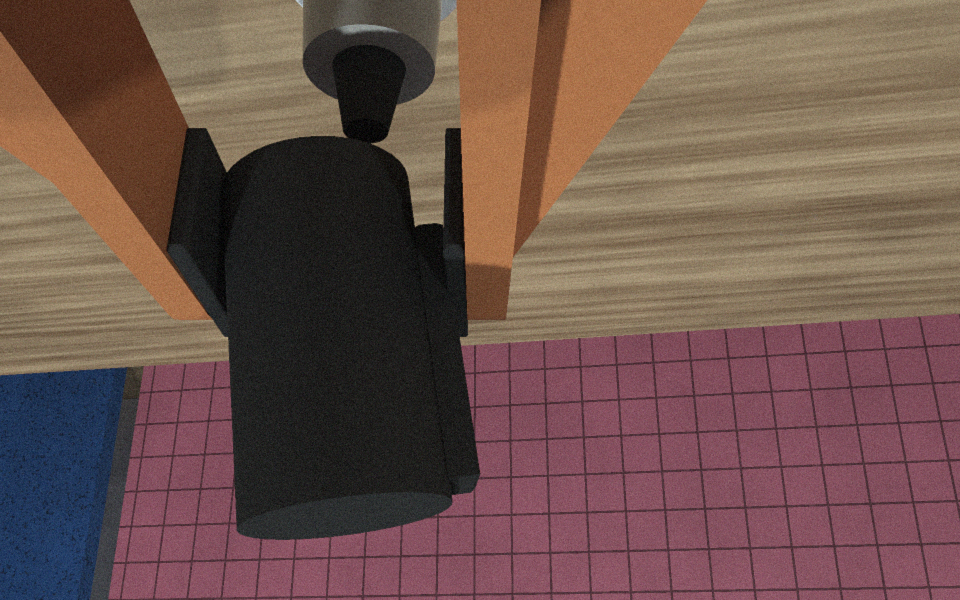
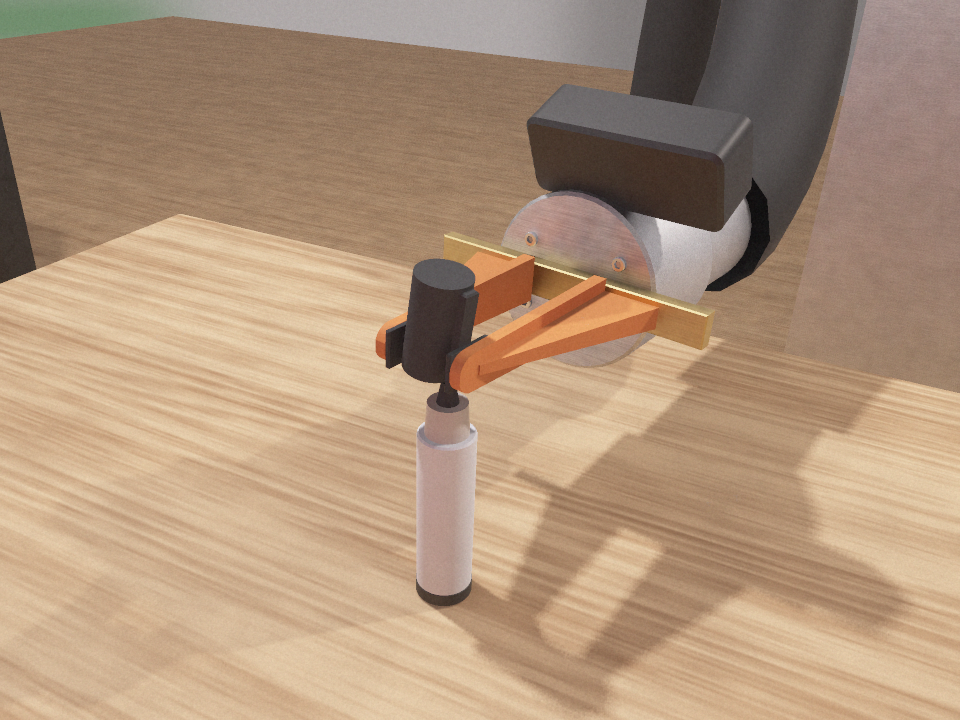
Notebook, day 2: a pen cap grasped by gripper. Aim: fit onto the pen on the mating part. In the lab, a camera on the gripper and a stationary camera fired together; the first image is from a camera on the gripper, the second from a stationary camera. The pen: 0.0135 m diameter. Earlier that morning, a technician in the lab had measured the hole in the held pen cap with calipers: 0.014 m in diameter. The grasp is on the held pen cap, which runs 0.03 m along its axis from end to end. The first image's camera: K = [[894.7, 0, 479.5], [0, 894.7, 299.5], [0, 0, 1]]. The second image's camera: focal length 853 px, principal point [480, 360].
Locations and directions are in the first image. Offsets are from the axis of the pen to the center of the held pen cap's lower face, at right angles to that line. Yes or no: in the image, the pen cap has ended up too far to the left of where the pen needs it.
Yes
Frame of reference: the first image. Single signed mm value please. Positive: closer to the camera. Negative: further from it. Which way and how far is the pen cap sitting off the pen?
-3.3
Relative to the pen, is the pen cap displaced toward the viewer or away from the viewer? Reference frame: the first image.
Away from the viewer
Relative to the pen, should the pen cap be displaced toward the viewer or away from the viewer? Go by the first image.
Toward the viewer
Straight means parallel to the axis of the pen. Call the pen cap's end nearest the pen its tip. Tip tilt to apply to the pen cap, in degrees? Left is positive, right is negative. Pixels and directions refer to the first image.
-8°
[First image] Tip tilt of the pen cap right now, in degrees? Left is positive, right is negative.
+8°
